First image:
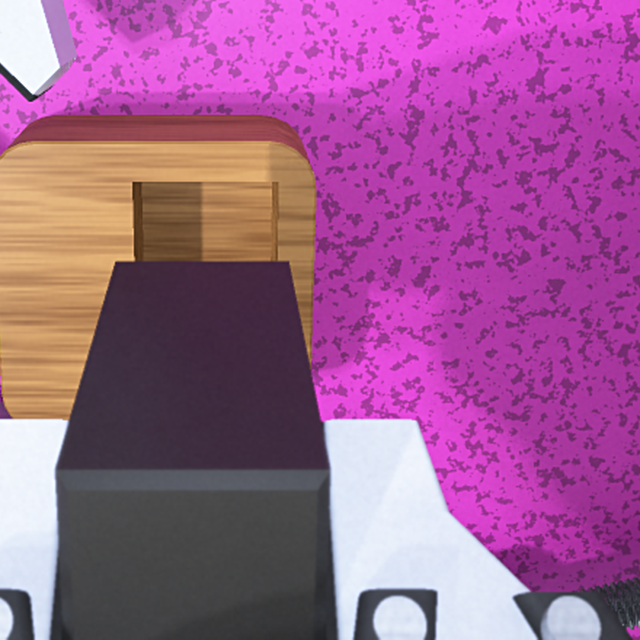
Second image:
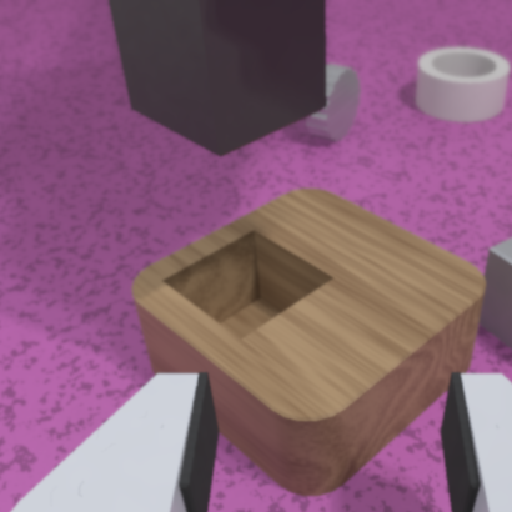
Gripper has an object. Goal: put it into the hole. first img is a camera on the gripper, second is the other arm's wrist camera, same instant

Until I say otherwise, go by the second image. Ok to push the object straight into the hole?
Yes. It's lined up and straight, so guide it straight in.
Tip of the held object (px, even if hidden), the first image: (202, 336)
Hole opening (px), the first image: (205, 250)
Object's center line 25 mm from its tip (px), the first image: (199, 426)
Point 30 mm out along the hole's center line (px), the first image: (203, 318)
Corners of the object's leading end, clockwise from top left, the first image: (125, 266), (279, 266), (276, 404), (129, 404)
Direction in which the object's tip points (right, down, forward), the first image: [0.00, -0.29, 0.96]
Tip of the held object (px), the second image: (229, 114)
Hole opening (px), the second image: (248, 279)
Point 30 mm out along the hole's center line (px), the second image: (233, 147)
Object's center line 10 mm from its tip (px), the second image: (223, 55)
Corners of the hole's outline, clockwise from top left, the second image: (161, 280), (254, 229), (334, 278), (240, 339)
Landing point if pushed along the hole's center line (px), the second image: (248, 279)
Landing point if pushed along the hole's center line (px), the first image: (205, 250)
